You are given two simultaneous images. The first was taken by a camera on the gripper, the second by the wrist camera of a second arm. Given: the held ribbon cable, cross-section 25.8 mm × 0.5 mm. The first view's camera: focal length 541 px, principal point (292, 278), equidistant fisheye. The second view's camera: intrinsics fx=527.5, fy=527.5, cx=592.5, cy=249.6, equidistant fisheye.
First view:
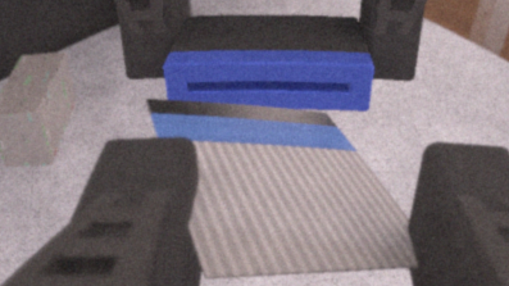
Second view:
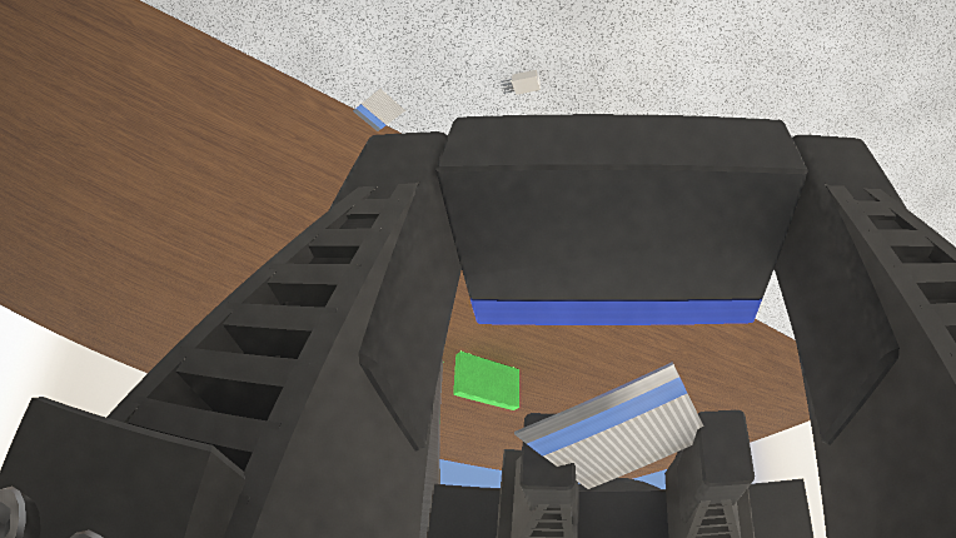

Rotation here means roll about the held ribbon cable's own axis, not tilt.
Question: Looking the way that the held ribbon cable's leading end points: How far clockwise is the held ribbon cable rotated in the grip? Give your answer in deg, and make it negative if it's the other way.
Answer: 17
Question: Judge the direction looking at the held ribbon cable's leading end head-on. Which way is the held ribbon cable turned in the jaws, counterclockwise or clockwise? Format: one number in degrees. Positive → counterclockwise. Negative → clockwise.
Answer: 17
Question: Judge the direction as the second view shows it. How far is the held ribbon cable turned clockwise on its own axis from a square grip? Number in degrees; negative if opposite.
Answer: -17
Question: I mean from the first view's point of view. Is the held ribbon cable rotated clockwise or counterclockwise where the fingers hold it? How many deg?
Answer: 17° clockwise
